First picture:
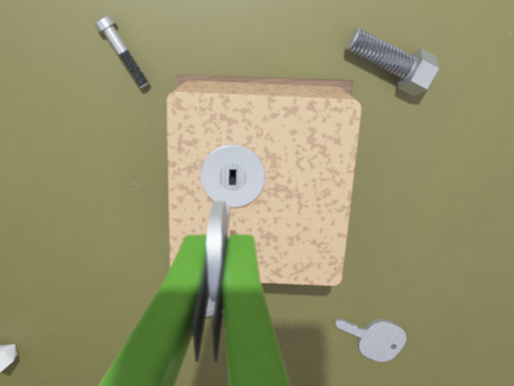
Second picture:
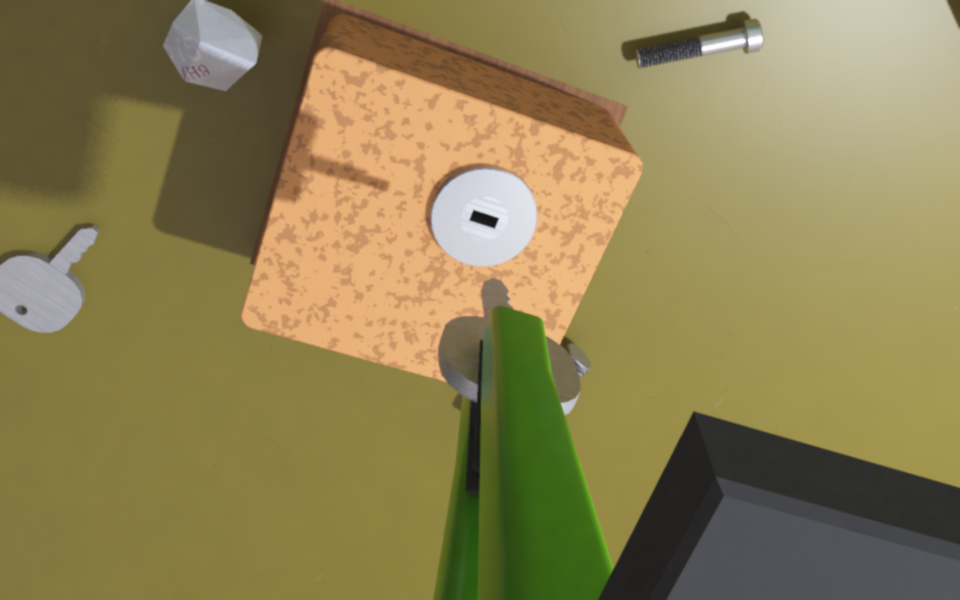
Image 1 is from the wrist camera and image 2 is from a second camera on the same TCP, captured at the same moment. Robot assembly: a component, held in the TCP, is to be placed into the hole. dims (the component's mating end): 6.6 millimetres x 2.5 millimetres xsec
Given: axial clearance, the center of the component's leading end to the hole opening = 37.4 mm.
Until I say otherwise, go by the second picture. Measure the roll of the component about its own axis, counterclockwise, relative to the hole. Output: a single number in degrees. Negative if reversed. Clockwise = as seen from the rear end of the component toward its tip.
+3
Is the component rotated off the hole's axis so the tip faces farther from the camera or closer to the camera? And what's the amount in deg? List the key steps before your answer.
If it were straight, the component would be seen about 28° from end-on
It's seen about 28° from end-on
Its rear end leans 28 - 28 = 0°
Answer: 0°
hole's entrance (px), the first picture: (232,177)
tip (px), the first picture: (226,208)
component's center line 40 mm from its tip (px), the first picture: (217,258)
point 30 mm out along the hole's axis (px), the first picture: (228,201)
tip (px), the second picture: (495,283)
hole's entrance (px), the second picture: (484,219)
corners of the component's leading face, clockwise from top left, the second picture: (492,277), (501,280), (497,289), (489,287)
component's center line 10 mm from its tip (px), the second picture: (498,304)
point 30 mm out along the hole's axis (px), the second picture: (492,269)
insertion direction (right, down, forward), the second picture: [-0.06, -0.47, 0.88]
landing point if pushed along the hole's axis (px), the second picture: (484,219)
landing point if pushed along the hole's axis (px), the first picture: (232,177)
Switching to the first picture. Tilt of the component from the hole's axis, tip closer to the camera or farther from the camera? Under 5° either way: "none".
none
